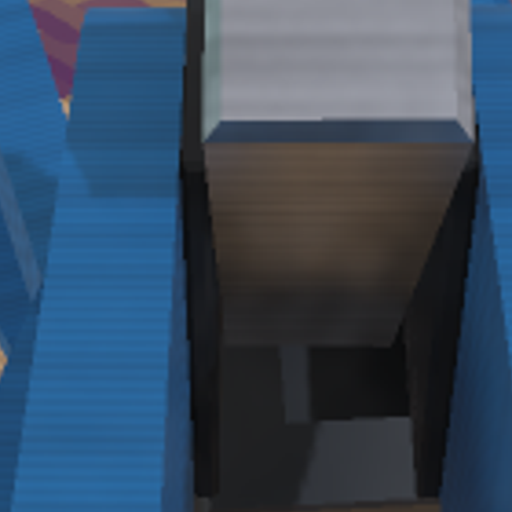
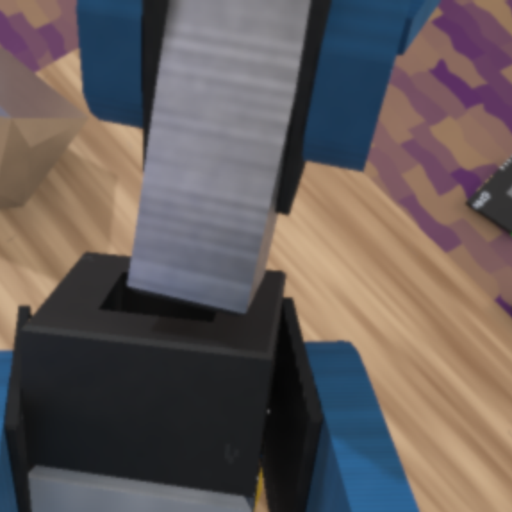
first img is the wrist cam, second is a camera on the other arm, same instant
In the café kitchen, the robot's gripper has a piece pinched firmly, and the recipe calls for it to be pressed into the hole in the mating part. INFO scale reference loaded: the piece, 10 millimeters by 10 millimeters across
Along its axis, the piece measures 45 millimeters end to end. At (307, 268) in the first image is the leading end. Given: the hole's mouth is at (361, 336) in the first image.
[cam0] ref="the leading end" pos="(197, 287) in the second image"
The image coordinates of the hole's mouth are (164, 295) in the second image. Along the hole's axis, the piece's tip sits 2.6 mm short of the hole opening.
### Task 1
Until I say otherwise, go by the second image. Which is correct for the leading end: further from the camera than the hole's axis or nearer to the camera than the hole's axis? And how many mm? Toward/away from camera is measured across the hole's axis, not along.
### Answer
Nearer, 4 mm
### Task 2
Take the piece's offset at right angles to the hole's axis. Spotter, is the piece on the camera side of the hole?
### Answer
Yes
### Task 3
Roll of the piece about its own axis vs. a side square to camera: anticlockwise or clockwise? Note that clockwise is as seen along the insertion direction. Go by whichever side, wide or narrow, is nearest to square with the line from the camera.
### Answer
Clockwise
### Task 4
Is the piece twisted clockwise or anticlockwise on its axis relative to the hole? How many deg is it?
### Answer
Clockwise, 4 degrees
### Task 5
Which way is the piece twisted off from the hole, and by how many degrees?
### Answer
Clockwise, 4°
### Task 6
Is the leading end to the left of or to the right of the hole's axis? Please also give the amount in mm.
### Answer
Right, 3 mm
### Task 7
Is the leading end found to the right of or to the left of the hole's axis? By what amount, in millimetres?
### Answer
Right, 3 mm
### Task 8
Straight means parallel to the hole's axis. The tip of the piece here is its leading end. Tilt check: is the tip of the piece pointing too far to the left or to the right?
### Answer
left
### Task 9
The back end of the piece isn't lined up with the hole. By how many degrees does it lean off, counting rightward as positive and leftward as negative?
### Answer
+6°
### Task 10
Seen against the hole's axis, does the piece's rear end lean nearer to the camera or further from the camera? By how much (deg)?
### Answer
Nearer, 1 degree
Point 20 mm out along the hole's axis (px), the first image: (421, 264)
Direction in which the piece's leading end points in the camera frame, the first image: [0.04, 0.24, 0.97]
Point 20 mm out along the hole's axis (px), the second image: (179, 62)
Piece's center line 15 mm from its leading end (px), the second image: (231, 106)
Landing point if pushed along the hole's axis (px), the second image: (194, 315)
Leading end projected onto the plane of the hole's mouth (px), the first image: (302, 277)
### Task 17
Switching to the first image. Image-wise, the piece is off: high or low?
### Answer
High
